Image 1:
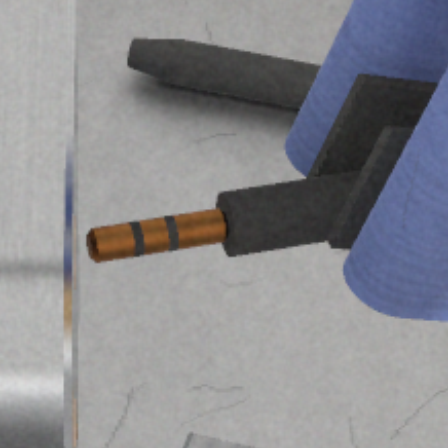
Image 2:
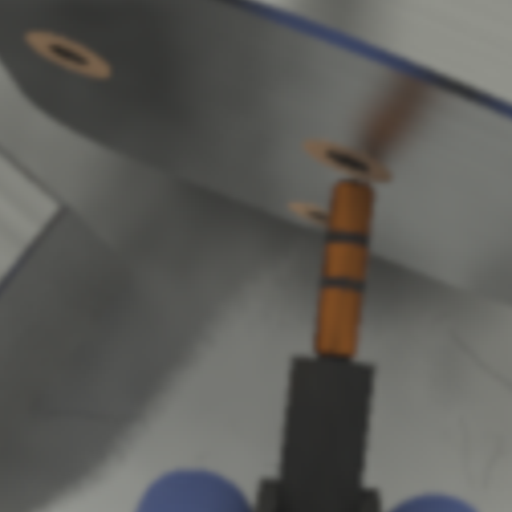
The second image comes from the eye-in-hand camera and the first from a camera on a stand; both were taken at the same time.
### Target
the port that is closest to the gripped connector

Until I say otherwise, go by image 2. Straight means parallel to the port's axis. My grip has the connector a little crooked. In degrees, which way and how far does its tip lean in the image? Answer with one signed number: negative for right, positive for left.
14°
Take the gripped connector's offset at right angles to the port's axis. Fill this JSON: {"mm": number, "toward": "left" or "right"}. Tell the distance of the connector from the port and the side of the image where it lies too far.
{"mm": 1, "toward": "right"}
